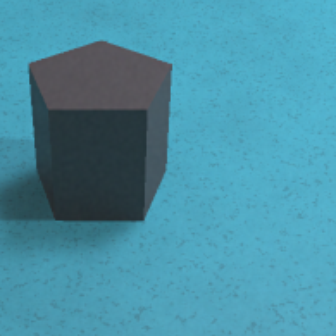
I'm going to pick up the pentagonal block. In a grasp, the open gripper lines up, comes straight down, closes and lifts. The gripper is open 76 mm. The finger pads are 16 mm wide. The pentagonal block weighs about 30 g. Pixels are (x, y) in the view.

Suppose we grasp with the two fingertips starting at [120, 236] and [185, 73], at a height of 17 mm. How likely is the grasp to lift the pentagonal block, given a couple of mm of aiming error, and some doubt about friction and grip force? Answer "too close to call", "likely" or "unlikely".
likely
